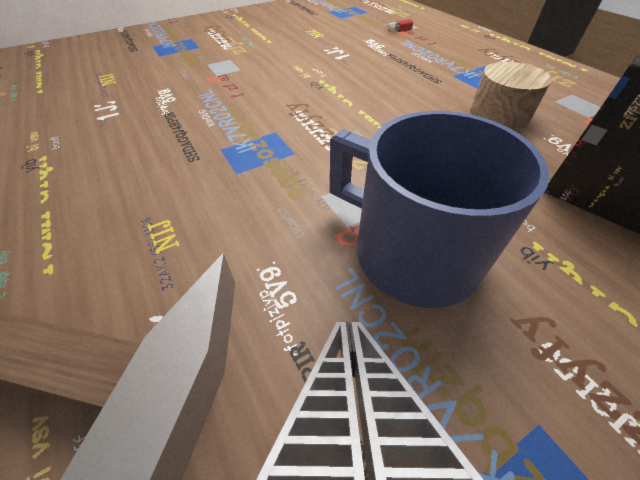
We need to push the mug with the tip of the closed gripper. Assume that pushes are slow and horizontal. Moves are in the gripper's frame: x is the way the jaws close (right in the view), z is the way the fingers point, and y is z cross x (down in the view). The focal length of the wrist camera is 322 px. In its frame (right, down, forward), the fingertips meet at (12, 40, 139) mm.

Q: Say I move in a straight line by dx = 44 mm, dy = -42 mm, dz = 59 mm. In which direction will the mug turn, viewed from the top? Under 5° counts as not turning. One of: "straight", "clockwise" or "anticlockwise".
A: straight

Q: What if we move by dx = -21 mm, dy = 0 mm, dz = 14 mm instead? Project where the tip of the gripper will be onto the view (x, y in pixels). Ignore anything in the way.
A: (302, 317)

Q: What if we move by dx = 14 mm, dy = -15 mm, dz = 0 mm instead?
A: (383, 302)

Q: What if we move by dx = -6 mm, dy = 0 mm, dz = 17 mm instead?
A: (333, 314)

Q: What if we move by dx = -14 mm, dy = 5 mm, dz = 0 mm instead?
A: (316, 344)

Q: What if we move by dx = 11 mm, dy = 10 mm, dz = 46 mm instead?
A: (361, 306)
